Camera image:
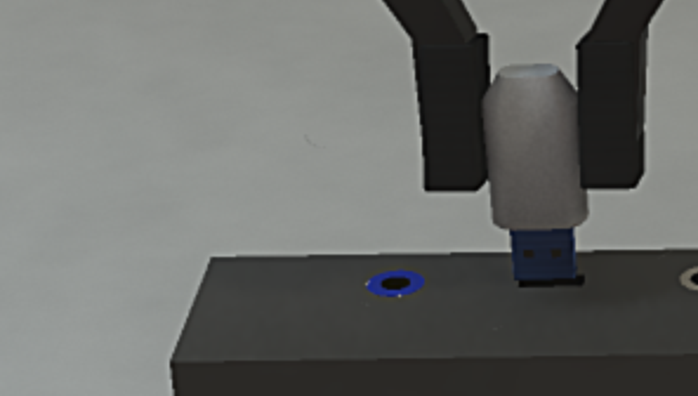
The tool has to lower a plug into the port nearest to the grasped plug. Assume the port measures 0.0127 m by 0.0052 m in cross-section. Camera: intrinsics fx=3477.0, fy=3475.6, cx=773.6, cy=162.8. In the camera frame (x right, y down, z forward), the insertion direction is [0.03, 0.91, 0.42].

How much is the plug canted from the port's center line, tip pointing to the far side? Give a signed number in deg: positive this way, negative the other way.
0
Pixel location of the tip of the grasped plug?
(545, 274)
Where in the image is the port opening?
(551, 280)
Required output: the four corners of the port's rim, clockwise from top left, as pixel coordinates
(520, 275), (585, 274), (583, 286), (517, 287)
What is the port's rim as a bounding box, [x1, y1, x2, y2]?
[517, 274, 585, 287]
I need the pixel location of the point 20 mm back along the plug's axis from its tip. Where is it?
(537, 181)
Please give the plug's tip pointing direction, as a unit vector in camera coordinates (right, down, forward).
[0.05, 0.91, 0.42]
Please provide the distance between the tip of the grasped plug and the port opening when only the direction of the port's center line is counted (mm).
1.1
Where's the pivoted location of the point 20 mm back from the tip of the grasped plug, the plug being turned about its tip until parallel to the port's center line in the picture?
(539, 181)
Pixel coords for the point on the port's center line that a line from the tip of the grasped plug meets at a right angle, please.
(551, 275)
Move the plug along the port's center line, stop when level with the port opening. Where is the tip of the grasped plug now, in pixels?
(546, 280)
